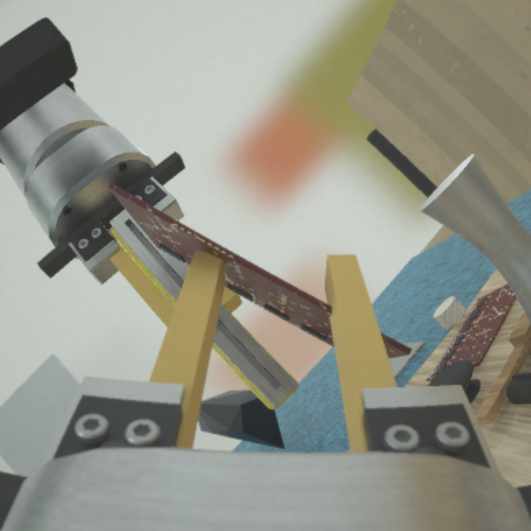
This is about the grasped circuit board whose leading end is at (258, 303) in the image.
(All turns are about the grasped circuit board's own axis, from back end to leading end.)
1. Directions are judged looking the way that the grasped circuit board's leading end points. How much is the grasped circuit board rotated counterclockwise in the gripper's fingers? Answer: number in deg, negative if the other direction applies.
-28
